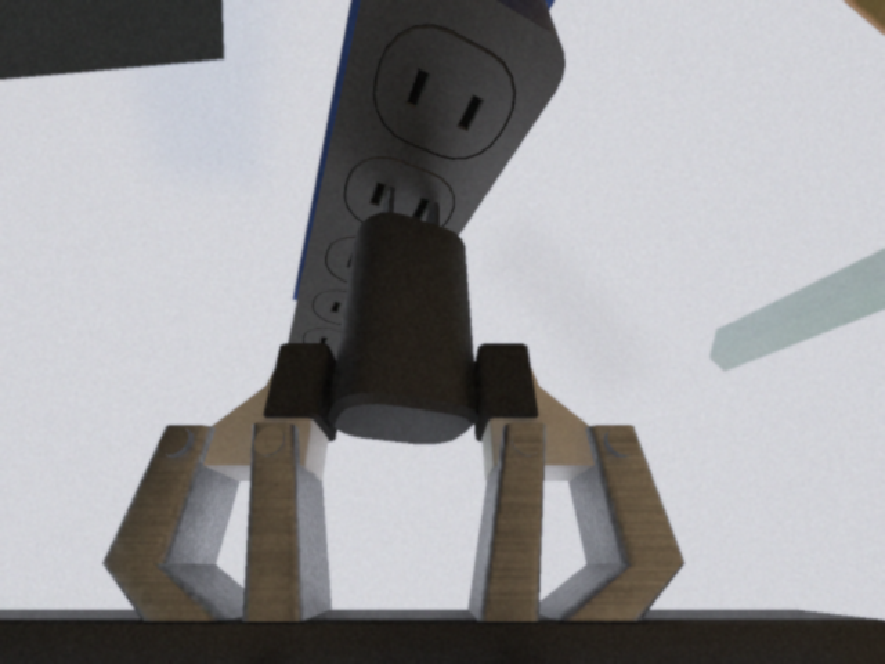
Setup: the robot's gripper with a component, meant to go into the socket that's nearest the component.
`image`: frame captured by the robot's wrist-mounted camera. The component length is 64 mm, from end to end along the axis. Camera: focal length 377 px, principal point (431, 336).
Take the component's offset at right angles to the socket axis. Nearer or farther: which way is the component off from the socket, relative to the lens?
Nearer

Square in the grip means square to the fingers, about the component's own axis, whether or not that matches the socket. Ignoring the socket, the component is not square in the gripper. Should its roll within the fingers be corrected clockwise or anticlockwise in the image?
Anticlockwise

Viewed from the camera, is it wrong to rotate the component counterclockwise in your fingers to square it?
No

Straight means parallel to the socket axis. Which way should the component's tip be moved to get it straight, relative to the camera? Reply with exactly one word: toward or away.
toward

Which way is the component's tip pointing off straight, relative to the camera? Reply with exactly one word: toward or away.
away

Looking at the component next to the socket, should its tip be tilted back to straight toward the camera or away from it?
Its tip should be tilted back toward the camera.

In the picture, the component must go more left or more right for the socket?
More left
